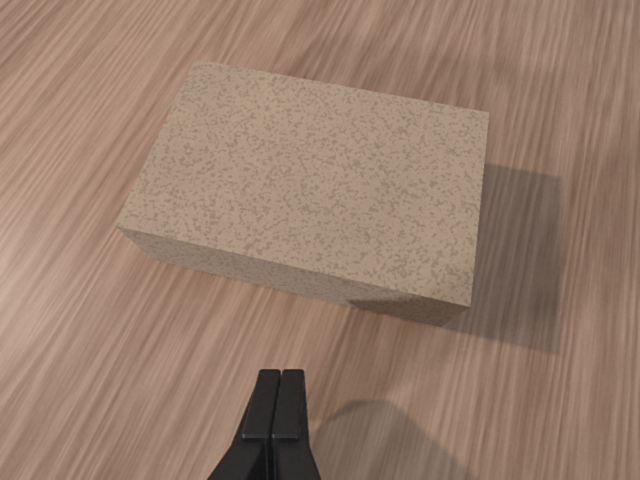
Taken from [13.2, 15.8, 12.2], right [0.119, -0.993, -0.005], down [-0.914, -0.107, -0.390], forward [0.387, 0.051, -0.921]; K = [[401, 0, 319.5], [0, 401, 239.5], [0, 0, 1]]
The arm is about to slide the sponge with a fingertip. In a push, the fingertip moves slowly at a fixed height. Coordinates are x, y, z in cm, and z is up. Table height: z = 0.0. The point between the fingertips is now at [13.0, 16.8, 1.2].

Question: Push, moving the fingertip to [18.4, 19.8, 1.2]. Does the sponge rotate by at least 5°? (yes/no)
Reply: yes
